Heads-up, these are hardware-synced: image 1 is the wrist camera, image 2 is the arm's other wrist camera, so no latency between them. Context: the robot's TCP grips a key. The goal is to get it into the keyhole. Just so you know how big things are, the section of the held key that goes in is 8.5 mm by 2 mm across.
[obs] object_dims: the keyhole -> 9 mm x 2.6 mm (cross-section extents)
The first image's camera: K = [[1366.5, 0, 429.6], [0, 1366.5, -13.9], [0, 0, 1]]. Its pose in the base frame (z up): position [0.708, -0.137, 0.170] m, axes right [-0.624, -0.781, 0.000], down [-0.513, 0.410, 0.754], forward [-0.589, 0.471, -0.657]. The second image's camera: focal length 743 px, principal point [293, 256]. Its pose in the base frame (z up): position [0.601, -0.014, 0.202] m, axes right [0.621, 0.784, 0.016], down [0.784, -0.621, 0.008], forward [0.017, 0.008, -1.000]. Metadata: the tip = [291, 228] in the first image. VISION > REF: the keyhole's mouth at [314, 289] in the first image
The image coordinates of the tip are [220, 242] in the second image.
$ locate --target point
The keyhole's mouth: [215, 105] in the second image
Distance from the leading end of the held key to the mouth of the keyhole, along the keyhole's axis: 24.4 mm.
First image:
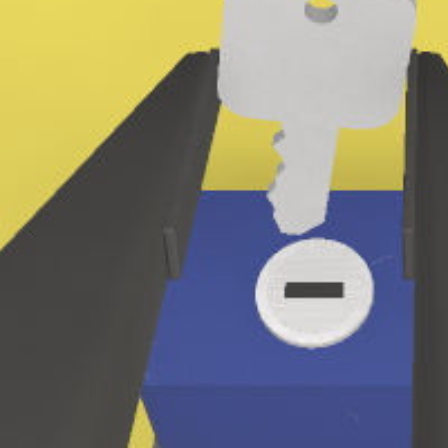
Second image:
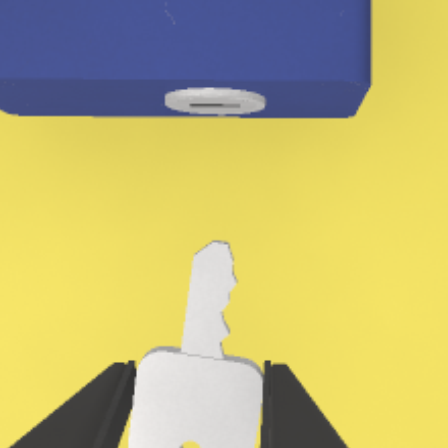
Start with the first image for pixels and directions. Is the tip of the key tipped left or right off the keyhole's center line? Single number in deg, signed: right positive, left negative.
-11
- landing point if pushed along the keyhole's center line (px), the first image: [303, 313]
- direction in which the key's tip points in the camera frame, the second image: [0.16, -0.96, -0.22]
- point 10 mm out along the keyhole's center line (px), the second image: [215, 161]
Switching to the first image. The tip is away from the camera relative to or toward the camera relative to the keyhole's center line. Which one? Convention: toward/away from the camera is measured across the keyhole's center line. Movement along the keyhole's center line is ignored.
toward
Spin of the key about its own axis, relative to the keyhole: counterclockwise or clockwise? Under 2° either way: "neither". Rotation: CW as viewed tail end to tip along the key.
neither
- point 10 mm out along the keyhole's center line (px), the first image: [310, 256]
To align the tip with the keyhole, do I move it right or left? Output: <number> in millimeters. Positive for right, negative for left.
+2
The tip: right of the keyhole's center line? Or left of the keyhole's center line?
left
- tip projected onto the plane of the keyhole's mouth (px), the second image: [221, 101]
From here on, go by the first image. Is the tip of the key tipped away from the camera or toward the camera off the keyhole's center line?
toward
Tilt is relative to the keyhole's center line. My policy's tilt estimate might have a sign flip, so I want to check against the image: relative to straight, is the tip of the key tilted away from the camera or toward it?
The tip is tilted toward the camera.
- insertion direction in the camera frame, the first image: [0.00, 0.66, 0.75]
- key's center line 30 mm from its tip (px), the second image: [198, 401]
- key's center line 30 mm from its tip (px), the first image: [313, 61]
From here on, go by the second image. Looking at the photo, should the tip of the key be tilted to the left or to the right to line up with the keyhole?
To the left.
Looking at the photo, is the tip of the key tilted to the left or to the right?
To the right.
